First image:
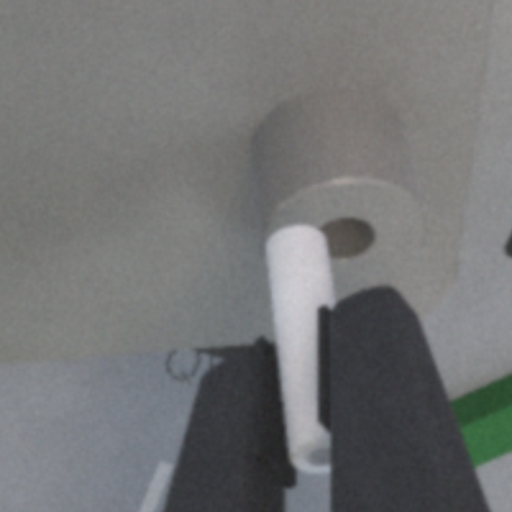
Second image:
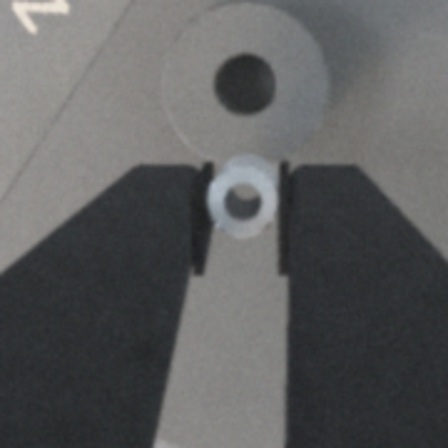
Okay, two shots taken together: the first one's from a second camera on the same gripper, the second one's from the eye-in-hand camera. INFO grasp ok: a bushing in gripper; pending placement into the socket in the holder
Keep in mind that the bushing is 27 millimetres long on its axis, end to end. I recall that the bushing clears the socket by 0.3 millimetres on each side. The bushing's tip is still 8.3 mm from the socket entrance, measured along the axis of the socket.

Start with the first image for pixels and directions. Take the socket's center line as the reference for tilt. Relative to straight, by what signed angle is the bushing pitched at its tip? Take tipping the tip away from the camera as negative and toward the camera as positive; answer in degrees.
+2.3°
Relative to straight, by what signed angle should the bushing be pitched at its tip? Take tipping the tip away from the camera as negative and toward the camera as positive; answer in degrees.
-2.3°
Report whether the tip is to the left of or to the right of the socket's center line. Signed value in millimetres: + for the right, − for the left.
-5.6
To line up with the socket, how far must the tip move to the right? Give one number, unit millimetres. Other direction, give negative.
+5.6
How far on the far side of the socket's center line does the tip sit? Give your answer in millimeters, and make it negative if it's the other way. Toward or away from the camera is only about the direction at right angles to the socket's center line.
-9.8
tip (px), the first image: (296, 245)
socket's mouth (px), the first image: (344, 240)
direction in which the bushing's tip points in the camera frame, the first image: [-0.10, -0.83, 0.55]
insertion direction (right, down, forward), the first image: [-0.11, -0.81, 0.58]
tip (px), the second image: (247, 183)
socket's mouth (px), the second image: (245, 84)
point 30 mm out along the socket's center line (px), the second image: (233, 90)
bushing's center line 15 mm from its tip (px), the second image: (245, 192)
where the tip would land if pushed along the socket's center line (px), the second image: (249, 177)
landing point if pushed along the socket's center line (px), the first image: (289, 191)
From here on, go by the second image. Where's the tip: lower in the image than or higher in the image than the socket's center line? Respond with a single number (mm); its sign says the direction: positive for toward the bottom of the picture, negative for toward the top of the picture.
+11.2
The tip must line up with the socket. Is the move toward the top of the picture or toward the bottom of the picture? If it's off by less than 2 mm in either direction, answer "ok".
up
